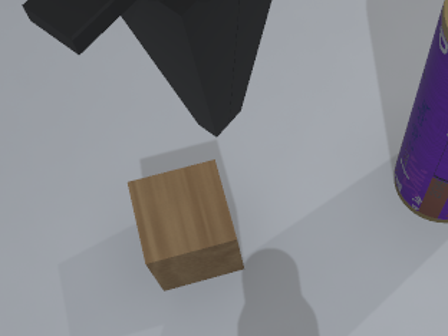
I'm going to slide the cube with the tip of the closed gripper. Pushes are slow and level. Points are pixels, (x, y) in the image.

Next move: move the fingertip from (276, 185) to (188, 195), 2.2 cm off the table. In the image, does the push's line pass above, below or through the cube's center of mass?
Above it

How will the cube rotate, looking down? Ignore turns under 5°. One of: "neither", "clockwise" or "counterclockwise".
counterclockwise
